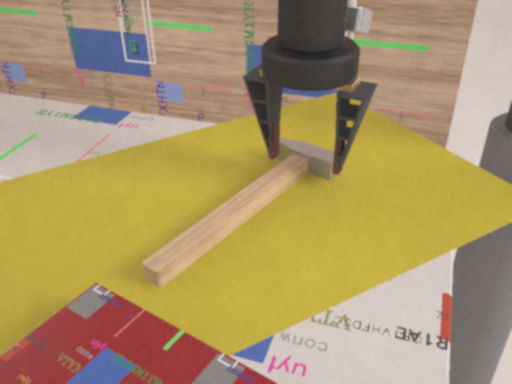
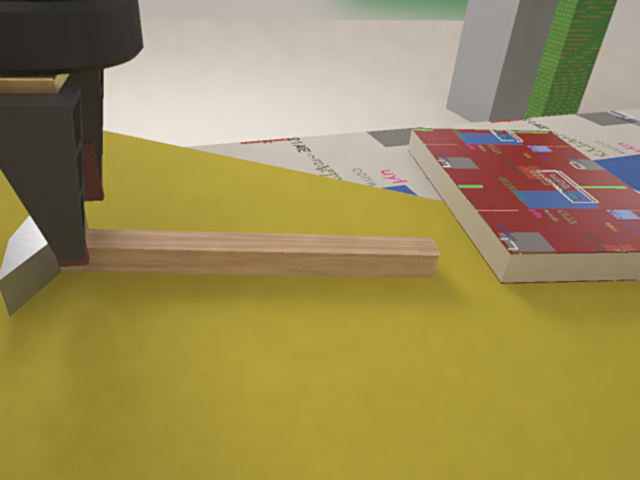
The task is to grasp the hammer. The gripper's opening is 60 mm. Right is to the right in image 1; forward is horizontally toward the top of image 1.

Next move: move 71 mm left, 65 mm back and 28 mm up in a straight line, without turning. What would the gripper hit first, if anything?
Nothing
